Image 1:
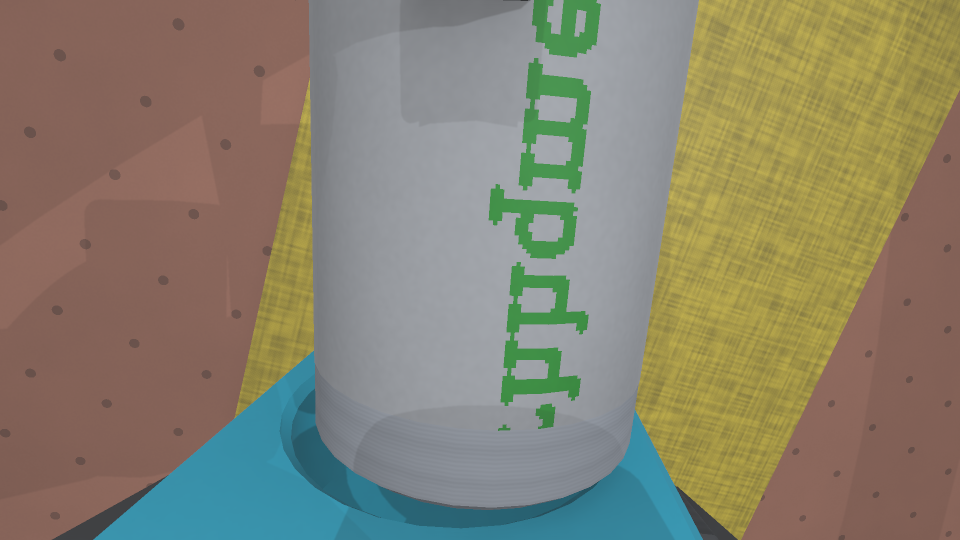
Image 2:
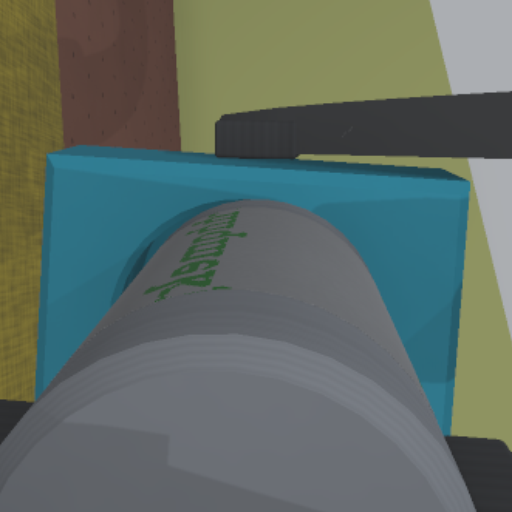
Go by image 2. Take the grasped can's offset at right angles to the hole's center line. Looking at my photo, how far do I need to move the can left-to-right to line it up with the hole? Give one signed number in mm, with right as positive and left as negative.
-3 mm
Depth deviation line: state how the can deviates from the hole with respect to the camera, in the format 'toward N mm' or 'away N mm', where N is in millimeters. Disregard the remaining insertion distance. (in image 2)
toward 3 mm
